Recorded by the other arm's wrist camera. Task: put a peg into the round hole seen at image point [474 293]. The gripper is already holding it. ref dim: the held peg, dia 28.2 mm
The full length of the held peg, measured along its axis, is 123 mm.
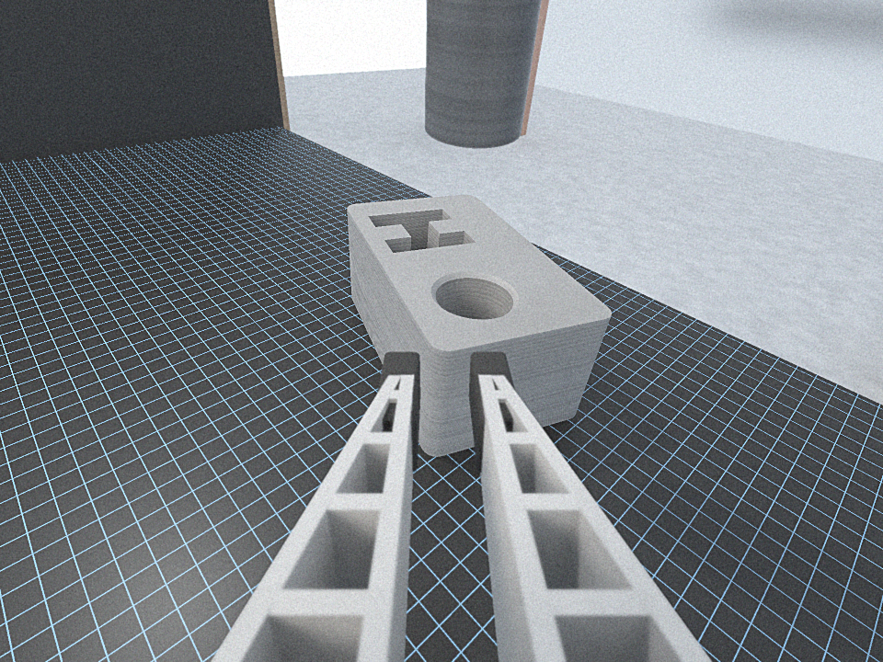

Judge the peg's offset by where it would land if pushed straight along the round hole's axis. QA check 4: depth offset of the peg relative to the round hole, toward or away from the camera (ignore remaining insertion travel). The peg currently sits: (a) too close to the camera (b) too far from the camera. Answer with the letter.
a
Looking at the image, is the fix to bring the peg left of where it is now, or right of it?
The fix is to bring it right.
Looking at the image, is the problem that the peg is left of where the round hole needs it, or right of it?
It's left of it.
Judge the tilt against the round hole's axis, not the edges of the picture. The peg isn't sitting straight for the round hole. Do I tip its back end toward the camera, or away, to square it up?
Away
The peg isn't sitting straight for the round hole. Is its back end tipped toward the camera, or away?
Toward
